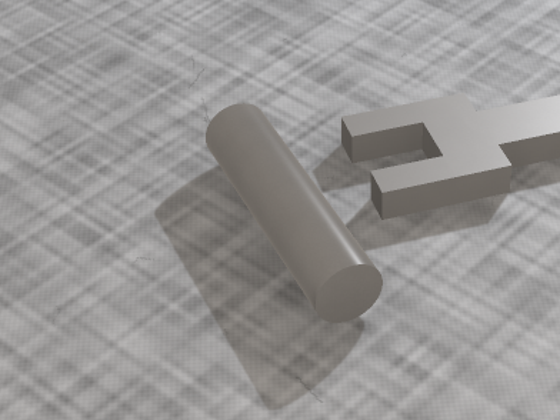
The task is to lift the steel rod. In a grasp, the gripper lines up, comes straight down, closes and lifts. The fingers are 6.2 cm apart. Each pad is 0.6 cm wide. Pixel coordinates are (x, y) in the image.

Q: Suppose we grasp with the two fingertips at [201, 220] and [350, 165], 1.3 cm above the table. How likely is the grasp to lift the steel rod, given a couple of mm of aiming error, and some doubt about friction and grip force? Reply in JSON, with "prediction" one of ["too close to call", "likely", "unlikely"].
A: {"prediction": "too close to call"}
